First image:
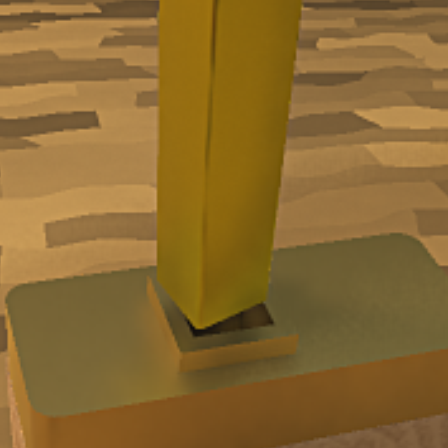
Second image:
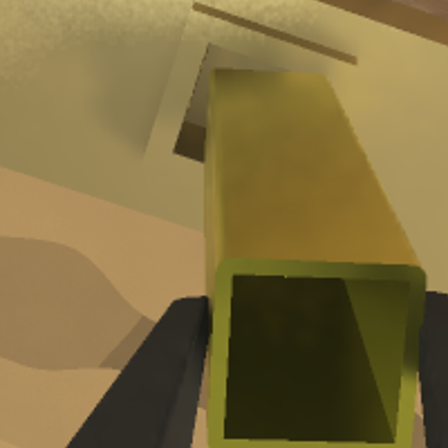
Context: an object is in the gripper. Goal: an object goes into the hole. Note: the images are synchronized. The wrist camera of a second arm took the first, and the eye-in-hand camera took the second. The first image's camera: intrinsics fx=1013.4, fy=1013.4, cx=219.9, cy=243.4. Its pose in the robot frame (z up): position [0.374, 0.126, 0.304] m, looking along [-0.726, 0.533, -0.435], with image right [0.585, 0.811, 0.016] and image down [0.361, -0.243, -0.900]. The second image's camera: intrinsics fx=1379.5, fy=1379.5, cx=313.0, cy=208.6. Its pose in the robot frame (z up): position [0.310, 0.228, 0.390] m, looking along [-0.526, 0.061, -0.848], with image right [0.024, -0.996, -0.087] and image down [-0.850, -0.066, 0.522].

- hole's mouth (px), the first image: (221, 303)
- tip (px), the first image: (211, 287)
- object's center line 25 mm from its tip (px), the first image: (216, 210)
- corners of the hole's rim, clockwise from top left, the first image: (170, 282), (247, 271), (275, 324), (193, 337)
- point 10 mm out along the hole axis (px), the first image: (225, 271)
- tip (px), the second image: (266, 130)
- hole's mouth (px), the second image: (247, 118)
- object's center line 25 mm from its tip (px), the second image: (274, 166)
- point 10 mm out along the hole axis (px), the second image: (243, 134)
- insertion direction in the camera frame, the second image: [0.02, -0.34, 0.94]
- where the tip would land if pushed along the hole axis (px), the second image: (268, 119)
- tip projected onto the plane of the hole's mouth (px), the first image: (209, 307)
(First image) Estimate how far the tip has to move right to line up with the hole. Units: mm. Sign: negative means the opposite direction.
+3
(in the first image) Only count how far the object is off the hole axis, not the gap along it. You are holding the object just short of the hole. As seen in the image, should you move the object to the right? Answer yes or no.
Yes
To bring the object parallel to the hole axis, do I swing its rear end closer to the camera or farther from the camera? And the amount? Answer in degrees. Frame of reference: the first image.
7 degrees farther
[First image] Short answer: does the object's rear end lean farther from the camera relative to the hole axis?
no
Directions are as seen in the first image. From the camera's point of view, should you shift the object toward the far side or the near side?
The far side
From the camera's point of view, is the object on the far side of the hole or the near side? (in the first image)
The near side
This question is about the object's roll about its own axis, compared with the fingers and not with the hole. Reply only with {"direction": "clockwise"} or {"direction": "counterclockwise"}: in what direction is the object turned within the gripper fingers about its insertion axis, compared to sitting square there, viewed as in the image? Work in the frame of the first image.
{"direction": "clockwise"}
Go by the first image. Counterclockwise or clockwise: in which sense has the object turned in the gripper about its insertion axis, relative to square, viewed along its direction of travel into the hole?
Clockwise
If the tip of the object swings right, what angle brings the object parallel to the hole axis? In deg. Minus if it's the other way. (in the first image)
-2
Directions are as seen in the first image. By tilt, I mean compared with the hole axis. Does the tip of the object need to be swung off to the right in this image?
No.
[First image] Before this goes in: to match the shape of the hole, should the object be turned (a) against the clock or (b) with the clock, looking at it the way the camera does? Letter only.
b
